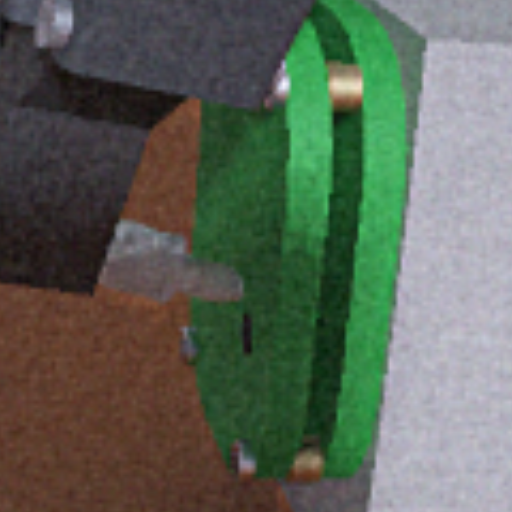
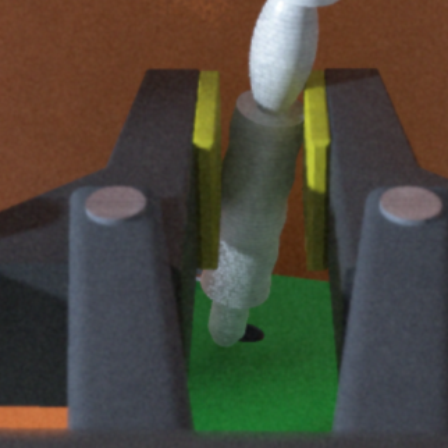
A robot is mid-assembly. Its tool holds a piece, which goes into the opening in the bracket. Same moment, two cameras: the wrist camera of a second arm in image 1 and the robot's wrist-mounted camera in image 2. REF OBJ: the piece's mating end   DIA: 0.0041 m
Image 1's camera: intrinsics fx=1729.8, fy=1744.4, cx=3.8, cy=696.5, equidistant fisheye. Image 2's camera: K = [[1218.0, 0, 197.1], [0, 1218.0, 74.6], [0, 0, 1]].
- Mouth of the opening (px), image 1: [246, 334]
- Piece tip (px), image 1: [239, 289]
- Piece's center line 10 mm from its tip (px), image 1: [151, 263]
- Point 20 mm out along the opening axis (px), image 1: [64, 336]
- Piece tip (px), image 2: [224, 338]
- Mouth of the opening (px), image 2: [242, 332]
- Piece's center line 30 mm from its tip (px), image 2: [271, 109]
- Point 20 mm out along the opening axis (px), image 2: [269, 167]
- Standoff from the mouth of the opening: 1.9 mm
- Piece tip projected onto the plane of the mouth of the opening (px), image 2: [221, 354]
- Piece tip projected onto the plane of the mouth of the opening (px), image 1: [256, 289]
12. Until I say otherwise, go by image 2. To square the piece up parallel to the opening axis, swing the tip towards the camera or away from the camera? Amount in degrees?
Towards, 17 degrees
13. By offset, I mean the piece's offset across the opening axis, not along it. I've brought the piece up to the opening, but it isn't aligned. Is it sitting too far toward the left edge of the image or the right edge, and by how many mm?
The left edge, 2.0 mm
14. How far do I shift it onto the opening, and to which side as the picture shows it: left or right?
2.0 mm to the right
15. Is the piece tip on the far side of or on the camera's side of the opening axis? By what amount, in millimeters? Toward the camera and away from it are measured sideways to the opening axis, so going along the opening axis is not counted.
Camera's side, 6.4 mm
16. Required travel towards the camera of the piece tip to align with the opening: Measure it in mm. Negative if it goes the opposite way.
-6.4
